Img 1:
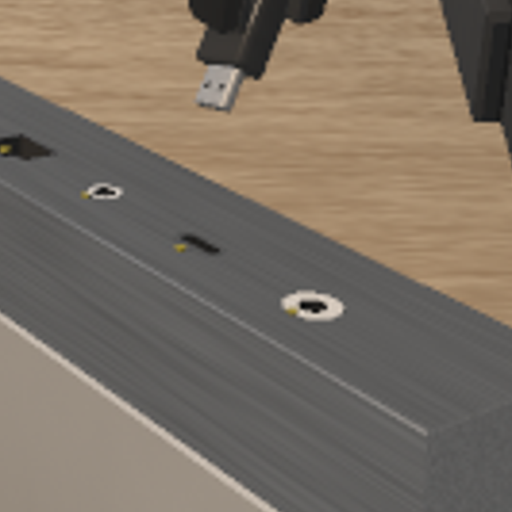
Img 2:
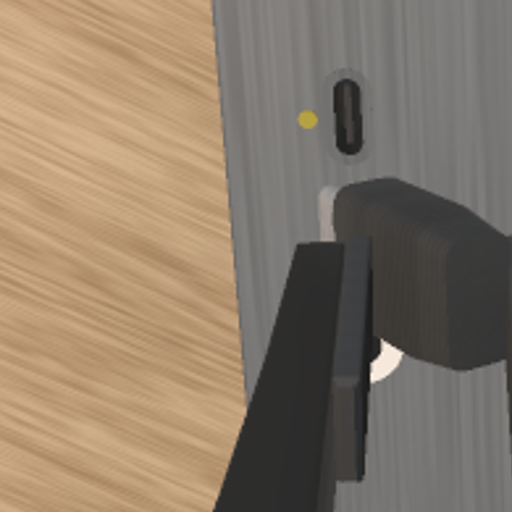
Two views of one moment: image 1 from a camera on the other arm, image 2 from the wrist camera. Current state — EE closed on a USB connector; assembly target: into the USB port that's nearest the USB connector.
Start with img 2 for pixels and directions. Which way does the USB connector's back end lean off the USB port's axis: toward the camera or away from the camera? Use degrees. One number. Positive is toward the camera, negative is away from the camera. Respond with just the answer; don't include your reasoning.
16
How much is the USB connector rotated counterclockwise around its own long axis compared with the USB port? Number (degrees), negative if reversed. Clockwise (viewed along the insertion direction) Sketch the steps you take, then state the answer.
Across its tip, its midline runs from (328, 184) to (333, 270)
Matched to the USB port, that would run from (327, 184) to (335, 270)
So it's rolled about 2° clockwise
=> -2
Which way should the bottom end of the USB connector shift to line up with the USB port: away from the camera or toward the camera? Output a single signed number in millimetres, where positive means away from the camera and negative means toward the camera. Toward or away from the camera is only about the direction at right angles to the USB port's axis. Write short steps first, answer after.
Img 2: tip at (331, 227), USB port at (348, 117)
Img 1: tip at (212, 107), USB port at (200, 244)
Let g be the gap along the axis, d the offset away from img 2's camera, and s the offset to the right in img 2
s ≈ 0.2 mm
In img 2 it looks 10.2 mm out along the axis: 0.37 g + 0.93 d = 10.2
In img 1 it looks 21.8 mm out along the axis: 0.93 g - 0.33 d + 0.18 s = 21.8
Solving: g = 23.9 mm, d = 1.5 mm
=> -1.5
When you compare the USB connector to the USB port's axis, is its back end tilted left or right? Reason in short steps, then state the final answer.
Tip at (331, 227)
20 mm back along its center line: (447, 286)
If it were straight, that would be at (312, 338)
The difference has a component of 124.7 px right
At about 12.63 px/mm, that's 124.7 / 12.63 = 9.9 mm
Its back end leans asin(9.9 / 20) = 30° that way, so its tip points left
=> right
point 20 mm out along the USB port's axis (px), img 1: (206, 128)
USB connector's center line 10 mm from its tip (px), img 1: (233, 52)
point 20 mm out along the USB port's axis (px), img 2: (334, 195)
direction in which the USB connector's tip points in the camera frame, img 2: [-0.52, -0.14, 0.84]
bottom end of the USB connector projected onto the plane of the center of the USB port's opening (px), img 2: (347, 129)
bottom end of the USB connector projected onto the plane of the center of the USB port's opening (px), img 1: (204, 247)
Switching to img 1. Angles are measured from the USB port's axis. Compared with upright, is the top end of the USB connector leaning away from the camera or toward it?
away
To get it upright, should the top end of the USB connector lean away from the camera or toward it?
toward
